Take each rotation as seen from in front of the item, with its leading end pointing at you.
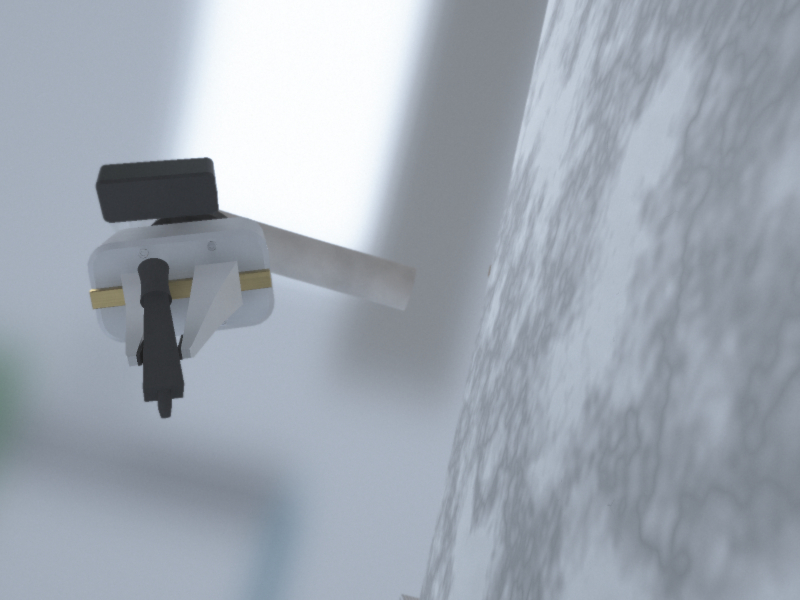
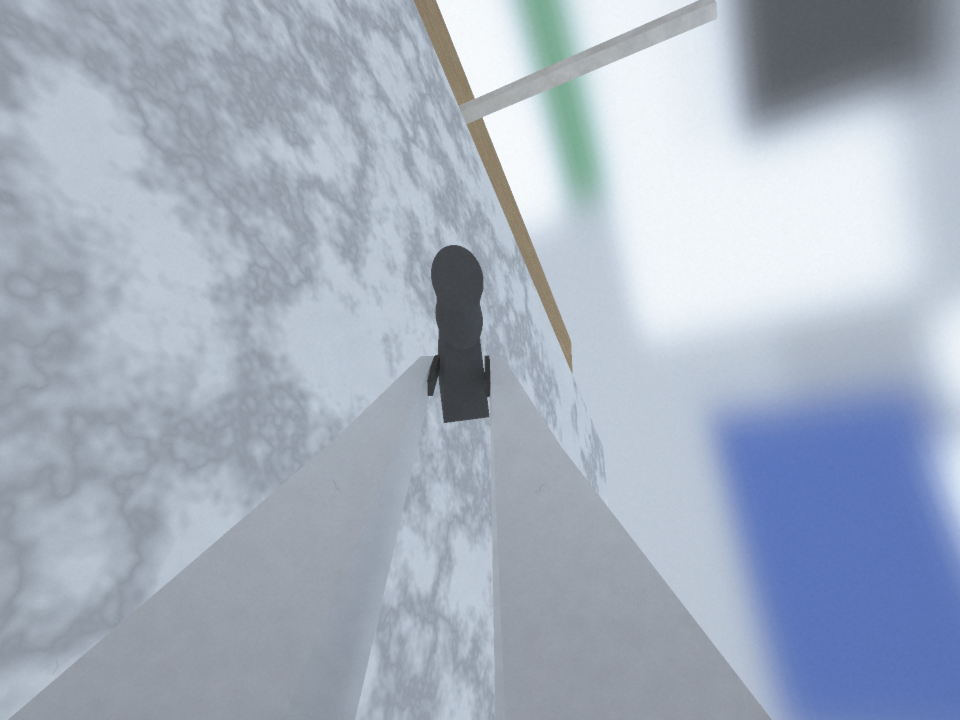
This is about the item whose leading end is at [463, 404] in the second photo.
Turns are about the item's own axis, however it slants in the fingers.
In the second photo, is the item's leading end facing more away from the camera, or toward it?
Away
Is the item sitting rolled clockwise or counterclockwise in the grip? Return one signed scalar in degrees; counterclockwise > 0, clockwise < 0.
-9
